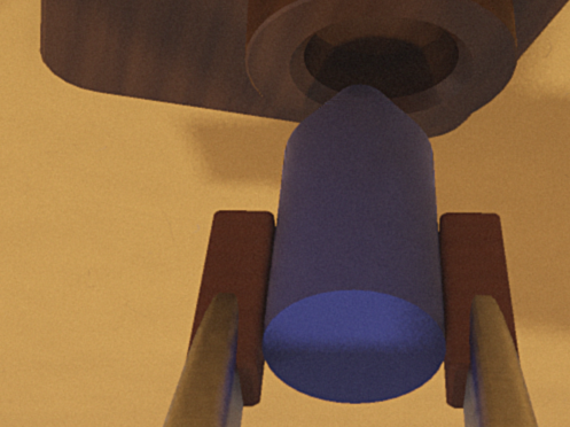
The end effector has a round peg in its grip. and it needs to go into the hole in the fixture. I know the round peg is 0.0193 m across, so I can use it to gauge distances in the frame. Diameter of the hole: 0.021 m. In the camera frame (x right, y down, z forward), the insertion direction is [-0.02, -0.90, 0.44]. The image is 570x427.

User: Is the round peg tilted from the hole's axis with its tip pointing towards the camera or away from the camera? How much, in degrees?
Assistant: 22° away

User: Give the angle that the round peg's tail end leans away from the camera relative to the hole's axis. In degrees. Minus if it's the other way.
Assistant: -22

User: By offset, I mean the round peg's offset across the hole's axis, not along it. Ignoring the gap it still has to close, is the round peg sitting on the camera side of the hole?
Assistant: No

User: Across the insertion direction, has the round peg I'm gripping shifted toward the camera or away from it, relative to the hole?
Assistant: It has shifted away from the camera.

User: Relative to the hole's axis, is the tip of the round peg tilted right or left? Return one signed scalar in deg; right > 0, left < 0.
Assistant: 1
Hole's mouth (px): (381,70)
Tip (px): (360,106)
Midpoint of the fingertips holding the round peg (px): (357,231)
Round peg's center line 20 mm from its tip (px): (357,206)
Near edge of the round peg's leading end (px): (360,84)
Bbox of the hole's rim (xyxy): [304, 24, 459, 109]
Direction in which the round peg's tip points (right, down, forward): [0.00, -0.67, 0.74]
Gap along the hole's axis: 2.7 mm
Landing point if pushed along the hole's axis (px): (360,89)
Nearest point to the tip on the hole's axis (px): (381,87)
